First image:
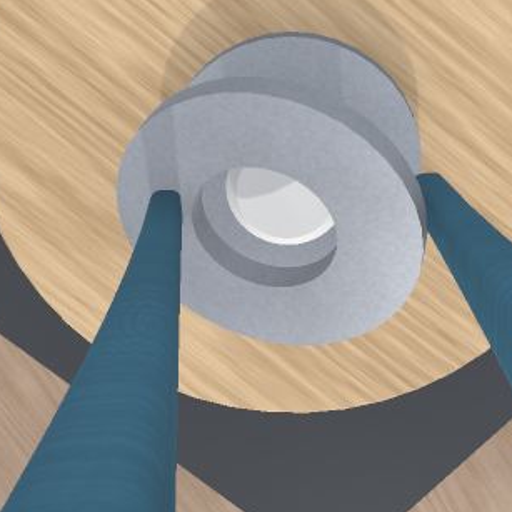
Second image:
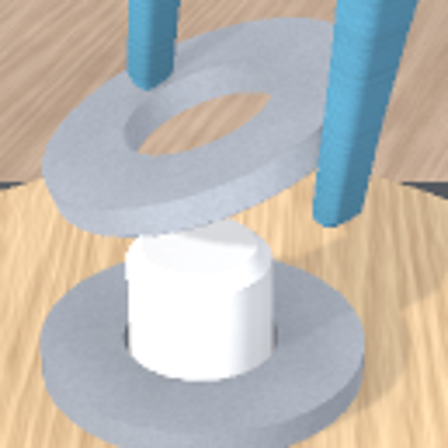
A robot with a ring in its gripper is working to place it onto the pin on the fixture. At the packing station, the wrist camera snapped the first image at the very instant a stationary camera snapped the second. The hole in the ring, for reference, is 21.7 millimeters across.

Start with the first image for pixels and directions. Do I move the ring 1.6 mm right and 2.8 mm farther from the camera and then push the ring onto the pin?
Not yet. Swing the ring's tail end 9 degrees right and 18 degrees closer to the camera, pivoting on its leading end. Then make that move, and slide it straight on.
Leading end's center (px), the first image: (271, 210)
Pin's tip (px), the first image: (285, 193)
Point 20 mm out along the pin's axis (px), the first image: (276, 243)
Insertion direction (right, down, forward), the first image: [0.13, -0.33, 0.94]
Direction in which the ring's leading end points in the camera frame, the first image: [0.31, -0.56, 0.77]
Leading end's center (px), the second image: (209, 136)
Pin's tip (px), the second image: (198, 243)
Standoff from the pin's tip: 15.0 mm
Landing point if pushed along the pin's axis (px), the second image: (211, 233)
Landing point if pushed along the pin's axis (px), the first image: (278, 175)
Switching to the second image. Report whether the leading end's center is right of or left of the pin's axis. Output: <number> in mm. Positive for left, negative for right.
-1.8
